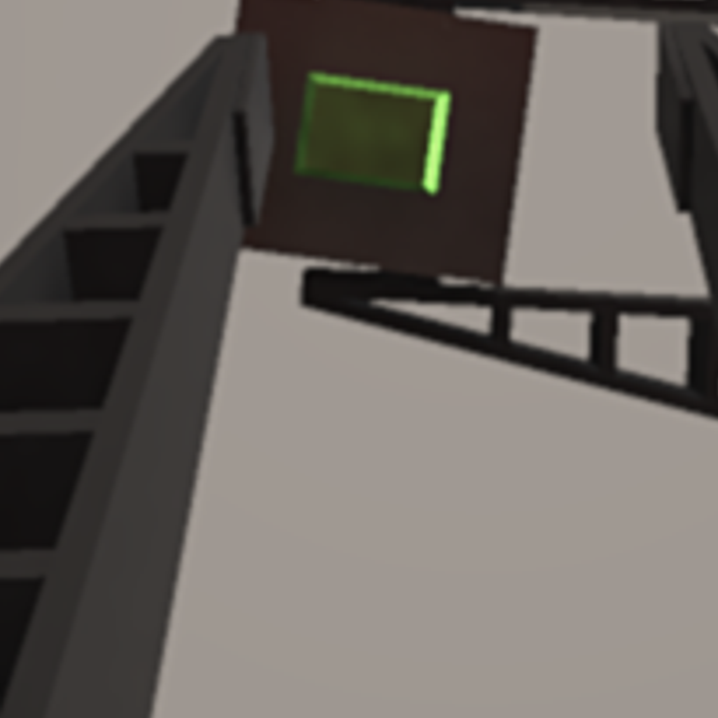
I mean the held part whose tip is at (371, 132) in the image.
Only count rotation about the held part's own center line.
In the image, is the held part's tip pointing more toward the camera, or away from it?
toward

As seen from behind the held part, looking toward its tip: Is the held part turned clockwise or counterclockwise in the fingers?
counterclockwise

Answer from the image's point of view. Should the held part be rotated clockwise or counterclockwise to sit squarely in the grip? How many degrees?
5 degrees counterclockwise

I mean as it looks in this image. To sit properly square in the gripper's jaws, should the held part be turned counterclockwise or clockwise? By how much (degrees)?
5 degrees counterclockwise
